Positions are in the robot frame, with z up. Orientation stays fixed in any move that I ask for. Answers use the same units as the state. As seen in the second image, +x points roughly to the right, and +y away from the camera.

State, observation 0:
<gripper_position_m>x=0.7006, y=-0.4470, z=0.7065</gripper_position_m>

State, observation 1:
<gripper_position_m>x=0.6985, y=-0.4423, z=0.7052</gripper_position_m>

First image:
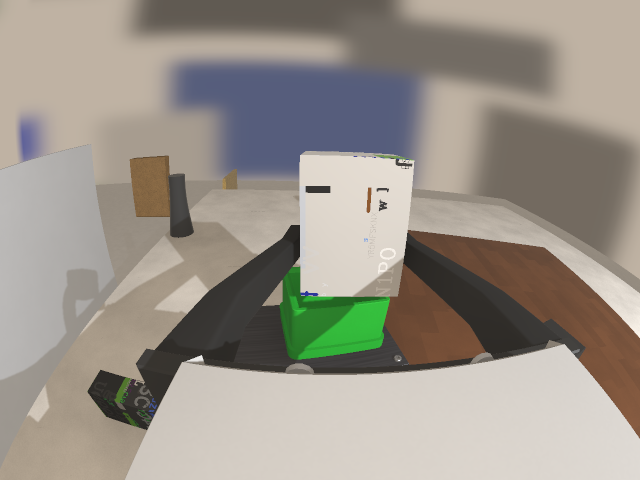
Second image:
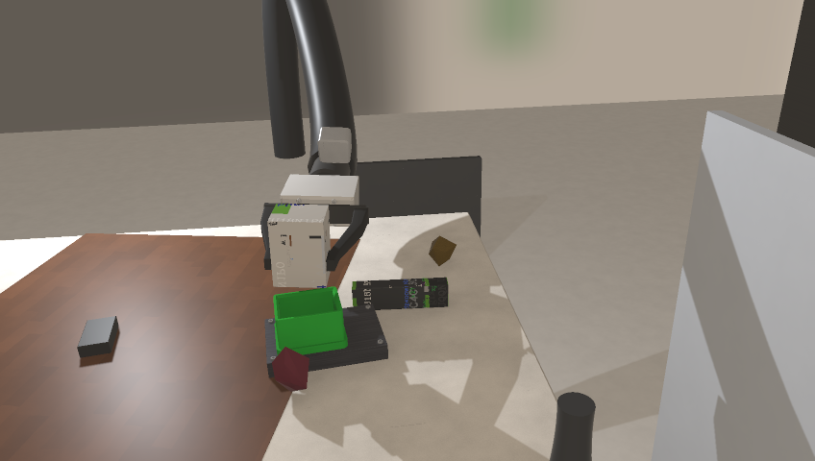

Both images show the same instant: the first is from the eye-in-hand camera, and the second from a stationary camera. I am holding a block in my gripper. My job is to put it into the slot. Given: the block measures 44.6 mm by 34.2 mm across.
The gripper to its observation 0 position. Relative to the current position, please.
x=0.0021, y=-0.0047, z=0.0013
